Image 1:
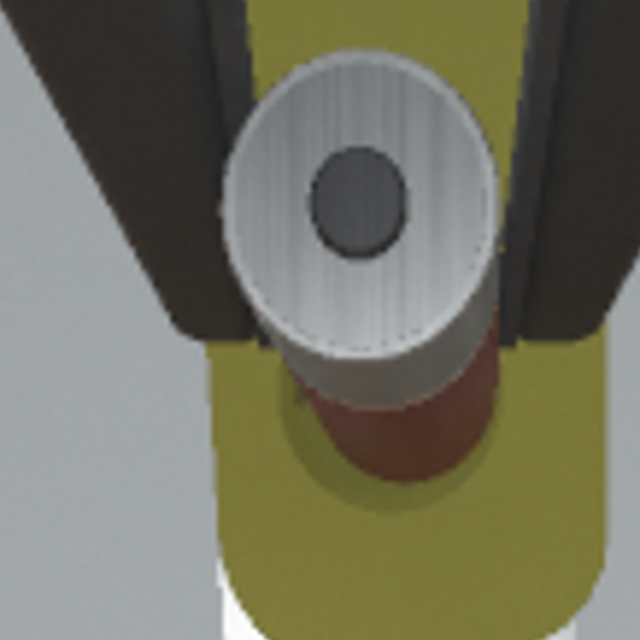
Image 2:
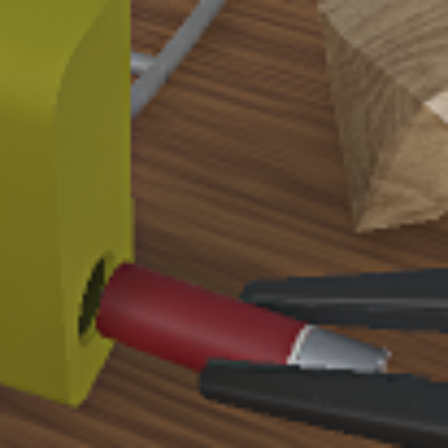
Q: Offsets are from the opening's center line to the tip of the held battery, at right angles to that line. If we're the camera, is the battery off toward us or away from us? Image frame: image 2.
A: away from us

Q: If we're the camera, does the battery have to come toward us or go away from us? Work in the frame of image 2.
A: toward us

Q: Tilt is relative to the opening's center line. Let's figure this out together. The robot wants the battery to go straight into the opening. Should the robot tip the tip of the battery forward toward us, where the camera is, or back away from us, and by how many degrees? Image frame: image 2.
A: Forward toward us, 3.3 degrees.

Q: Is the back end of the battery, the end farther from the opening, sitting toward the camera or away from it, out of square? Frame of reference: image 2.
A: Toward the camera

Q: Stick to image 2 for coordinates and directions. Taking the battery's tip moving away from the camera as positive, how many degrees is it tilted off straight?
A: 3.3°

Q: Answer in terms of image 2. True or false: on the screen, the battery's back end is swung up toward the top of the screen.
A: False

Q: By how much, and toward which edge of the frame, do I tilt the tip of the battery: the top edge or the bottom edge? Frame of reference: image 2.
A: 4.0° toward the bottom edge

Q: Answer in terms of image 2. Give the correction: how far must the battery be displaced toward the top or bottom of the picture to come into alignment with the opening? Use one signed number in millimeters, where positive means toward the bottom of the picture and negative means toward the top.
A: +0.9 mm

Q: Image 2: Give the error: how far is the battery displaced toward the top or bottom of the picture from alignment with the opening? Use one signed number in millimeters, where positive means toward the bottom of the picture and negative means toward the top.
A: -0.9 mm

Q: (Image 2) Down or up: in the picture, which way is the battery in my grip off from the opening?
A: up
